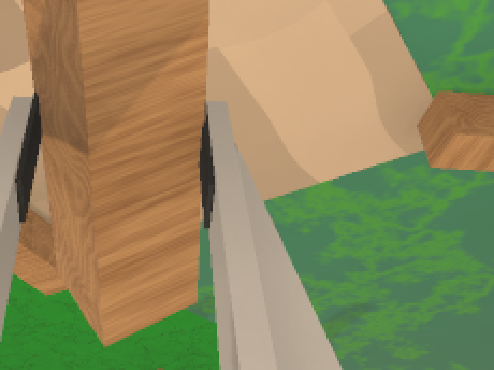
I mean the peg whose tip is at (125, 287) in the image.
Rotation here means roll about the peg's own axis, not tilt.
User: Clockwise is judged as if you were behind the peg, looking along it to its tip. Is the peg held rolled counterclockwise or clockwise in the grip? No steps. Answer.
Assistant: counterclockwise
